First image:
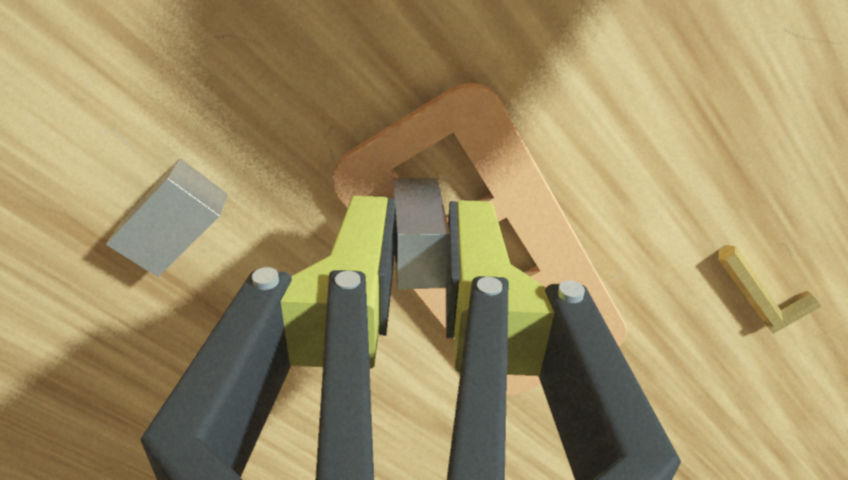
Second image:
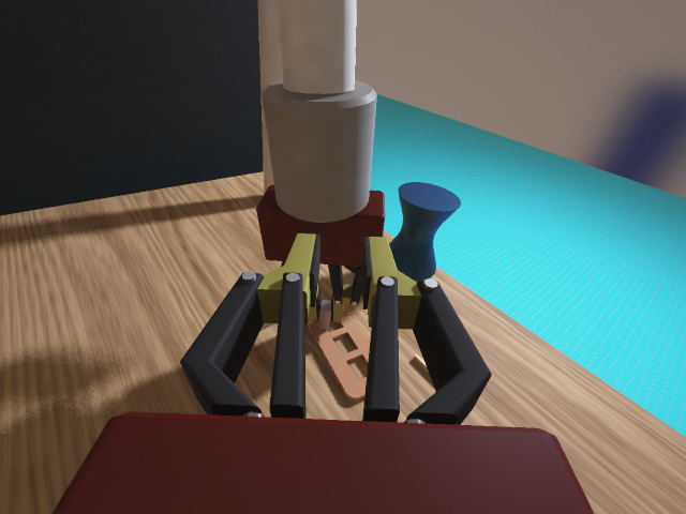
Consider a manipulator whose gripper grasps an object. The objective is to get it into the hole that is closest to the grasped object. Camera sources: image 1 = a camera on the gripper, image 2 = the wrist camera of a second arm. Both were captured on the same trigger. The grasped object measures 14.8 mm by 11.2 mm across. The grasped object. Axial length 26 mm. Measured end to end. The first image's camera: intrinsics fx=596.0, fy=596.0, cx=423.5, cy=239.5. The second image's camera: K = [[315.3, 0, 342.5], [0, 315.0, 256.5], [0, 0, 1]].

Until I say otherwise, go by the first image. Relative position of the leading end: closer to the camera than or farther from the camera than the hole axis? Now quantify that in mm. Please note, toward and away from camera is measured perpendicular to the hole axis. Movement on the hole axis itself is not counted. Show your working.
The first image: leading end at (414, 203), hole at (443, 184)
The second image: leading end at (324, 323), hole at (331, 322)
Let g be the gap along the axis, d the offset away from the first image's camera, and s the offset to the right in the first image
s ≈ -8.2 mm
In the first image it looks 3.1 mm out along the axis: 0.48 g + 0.87 d + 0.05 s = 3.1
In the second image it looks -2.1 mm out along the axis: 0.66 g - 0.73 d + 0.15 s = -2.1
Solving: g = 2.0 mm, d = 3.0 mm
So: Farther, 3.0 mm
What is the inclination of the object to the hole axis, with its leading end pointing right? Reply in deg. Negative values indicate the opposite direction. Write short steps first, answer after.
Leading end at (414, 203)
20 mm back along its center line: (420, 247)
If it were straight, that would be at (420, 247)
The difference has a component of 0.0 px left
At about 4.36 px/mm, that's 0.0 / 4.36 = 0.0 mm
Its tail end leans asin(0.0 / 20) = 0° that way
So: 0
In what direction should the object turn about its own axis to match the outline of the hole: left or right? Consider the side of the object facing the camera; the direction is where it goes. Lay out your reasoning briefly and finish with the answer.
Across its leading end, its midline runs from (392, 203) to (436, 203)
Matched to the hole, that would run from (396, 214) to (433, 192)
So it's rolled about 33° right
So: Left
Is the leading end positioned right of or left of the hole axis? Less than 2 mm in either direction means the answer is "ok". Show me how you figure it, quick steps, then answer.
Leading end at (414, 203), hole at (443, 184)
Gap along the axis ≈ 2.0 mm
Pushed straight in, it lands at (414, 199)
Its miss has a component of 31.7 px left
Scale that way ≈ 3.87 px/mm
Offset = 31.7 / 3.87 = 8.2 mm
So: Left
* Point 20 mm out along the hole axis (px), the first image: (453, 225)
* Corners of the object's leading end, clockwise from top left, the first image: (393, 178), (437, 177), (435, 227), (392, 228)
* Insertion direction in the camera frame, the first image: [-0.08, -0.55, 0.83]
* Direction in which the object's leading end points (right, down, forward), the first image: [-0.08, -0.55, 0.83]
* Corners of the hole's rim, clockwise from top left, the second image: (319, 317), (334, 312), (344, 327), (328, 332)
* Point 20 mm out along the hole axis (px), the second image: (333, 308)
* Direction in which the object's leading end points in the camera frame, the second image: [-0.12, 0.79, 0.60]
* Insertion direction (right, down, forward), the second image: [-0.12, 0.79, 0.60]
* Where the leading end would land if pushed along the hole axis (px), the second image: (324, 324)
